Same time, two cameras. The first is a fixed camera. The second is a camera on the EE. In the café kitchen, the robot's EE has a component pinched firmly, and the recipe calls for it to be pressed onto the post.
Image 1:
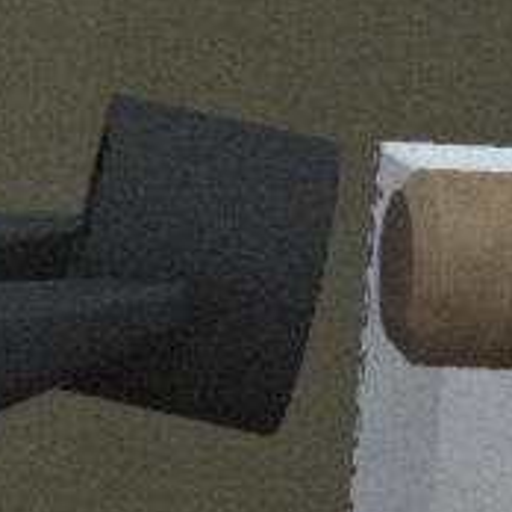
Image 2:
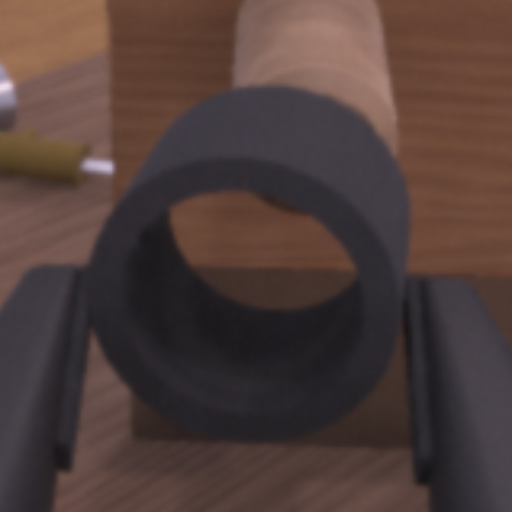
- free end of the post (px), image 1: (395, 265)
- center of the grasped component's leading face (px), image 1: (304, 289)
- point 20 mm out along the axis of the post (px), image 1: (173, 254)
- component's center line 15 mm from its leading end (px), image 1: (141, 252)
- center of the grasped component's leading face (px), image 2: (273, 214)
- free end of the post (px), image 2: (313, 153)
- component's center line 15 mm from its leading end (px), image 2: (250, 279)
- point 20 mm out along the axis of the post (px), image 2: (318, 262)
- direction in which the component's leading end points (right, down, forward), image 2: [0.16, -0.40, 0.90]
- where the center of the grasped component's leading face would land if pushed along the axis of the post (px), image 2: (274, 178)
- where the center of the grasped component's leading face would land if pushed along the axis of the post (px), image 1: (382, 292)
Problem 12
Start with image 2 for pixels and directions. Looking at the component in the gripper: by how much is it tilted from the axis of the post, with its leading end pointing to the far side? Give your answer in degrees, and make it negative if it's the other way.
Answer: 9
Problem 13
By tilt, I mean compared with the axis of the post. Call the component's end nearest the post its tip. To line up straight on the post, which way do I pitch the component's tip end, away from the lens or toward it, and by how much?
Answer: Toward the lens, 9°
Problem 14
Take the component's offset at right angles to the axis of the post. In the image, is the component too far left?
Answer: Yes
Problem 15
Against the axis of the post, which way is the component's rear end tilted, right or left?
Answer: left
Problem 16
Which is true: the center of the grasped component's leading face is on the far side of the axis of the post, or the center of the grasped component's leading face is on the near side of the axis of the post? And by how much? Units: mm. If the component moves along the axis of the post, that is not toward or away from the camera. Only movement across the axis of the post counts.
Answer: far side, 3 mm
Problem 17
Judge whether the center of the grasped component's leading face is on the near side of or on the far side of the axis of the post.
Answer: far side
